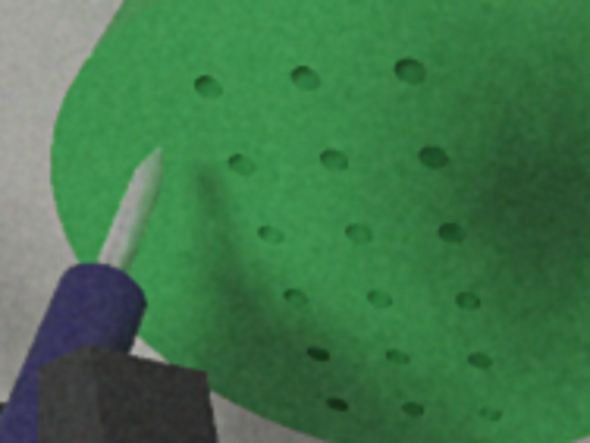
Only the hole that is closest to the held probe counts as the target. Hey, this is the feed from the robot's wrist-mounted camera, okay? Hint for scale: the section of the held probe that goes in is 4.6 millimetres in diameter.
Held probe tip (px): (160, 149)
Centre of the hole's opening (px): (208, 87)
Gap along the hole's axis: 18.3 mm
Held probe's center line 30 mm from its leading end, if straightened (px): (87, 294)
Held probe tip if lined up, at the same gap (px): (173, 159)
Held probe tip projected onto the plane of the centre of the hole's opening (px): (196, 77)
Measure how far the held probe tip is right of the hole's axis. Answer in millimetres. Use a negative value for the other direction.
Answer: -2.5
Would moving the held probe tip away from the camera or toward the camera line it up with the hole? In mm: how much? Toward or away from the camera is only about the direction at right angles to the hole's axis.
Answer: Away, 0.9 mm
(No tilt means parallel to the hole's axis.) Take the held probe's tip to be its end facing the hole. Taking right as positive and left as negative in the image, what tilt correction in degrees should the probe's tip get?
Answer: 3.4°
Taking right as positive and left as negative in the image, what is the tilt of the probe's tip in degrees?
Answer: -3.4°
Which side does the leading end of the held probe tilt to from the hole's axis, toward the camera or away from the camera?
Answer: Away
